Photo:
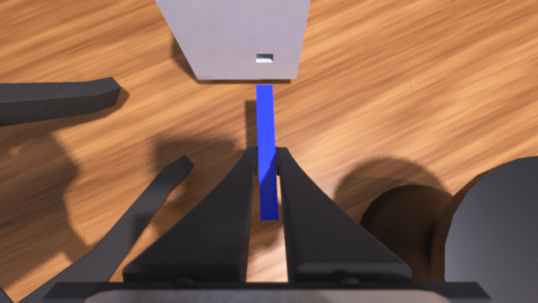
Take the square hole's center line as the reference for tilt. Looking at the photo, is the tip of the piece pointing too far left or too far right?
It's pointing too far left.
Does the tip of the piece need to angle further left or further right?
Further right
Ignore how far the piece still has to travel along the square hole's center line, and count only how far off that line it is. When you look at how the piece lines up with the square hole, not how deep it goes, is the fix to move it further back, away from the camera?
Yes
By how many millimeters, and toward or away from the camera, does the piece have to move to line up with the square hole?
2.1 mm away from the camera.
